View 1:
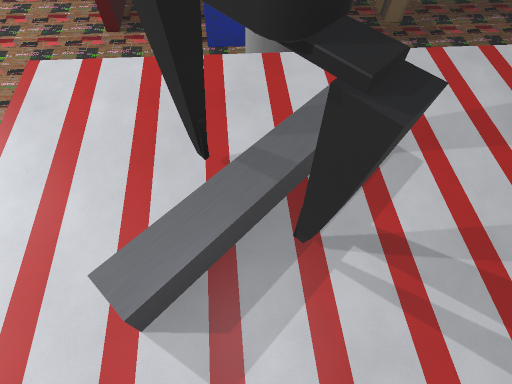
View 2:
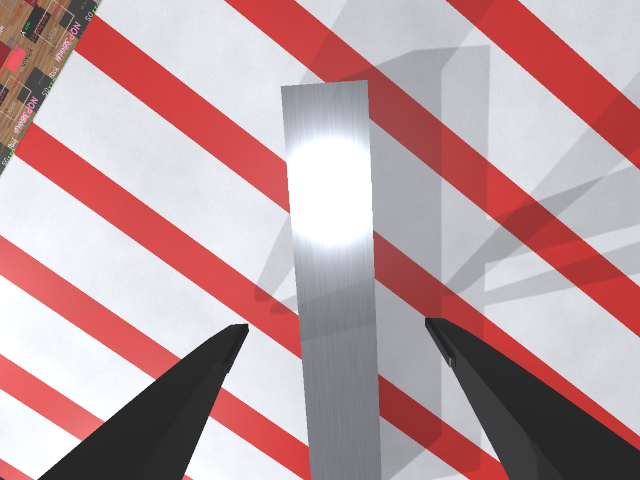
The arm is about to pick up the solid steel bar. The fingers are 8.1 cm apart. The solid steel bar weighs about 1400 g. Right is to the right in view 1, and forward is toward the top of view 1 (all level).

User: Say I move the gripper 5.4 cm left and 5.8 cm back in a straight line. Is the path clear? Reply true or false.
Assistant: true
